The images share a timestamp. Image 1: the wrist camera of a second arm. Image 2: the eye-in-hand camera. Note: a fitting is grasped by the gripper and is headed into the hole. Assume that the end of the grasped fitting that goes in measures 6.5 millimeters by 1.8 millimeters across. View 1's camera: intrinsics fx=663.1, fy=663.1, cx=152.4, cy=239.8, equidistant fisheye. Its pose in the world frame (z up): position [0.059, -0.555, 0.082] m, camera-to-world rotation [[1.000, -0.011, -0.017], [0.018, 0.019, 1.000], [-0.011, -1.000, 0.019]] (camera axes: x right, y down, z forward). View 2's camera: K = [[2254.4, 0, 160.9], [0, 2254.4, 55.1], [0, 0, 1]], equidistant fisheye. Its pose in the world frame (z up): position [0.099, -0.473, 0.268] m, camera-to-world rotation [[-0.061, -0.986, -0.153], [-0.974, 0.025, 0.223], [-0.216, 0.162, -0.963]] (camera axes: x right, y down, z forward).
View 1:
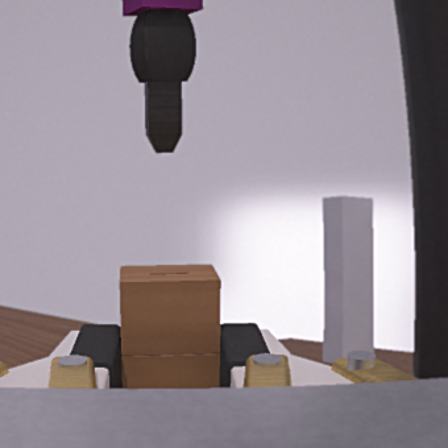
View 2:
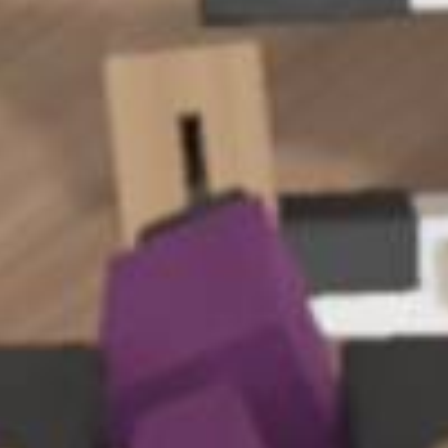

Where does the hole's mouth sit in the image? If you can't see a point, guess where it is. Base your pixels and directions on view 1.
[168, 272]
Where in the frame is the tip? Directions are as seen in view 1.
[164, 152]
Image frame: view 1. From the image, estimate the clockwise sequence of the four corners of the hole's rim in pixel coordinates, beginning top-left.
[150, 271], [185, 271], [186, 273], [150, 274]
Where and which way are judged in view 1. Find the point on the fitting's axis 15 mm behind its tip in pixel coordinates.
[162, 69]
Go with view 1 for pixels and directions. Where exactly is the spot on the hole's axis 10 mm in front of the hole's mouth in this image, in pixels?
[167, 219]
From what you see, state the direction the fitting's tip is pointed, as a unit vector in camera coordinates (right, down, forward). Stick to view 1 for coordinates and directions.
[0.02, 0.98, 0.19]
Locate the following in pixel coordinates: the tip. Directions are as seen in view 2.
[213, 212]
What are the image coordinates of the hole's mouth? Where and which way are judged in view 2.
[192, 151]
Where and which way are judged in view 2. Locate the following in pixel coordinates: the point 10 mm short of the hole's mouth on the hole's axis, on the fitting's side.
[191, 175]
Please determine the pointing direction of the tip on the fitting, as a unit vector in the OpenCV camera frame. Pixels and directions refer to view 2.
[0.01, -0.16, 0.99]
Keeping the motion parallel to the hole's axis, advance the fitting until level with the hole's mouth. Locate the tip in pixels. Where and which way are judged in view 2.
[213, 155]
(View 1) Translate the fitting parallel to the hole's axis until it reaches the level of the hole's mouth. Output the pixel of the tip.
[165, 274]
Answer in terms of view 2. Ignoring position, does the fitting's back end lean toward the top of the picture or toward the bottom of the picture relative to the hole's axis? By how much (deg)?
0 deg
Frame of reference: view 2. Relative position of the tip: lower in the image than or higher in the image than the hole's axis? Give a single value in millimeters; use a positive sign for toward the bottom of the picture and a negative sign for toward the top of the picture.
0.4
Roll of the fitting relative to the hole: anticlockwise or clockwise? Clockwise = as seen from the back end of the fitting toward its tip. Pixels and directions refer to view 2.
Anticlockwise
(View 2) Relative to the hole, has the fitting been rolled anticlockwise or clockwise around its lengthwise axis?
Anticlockwise
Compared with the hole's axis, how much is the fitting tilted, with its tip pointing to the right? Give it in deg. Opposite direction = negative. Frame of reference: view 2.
-1
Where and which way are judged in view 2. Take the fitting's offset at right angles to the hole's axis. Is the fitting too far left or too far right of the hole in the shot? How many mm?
Right, 1.8 mm
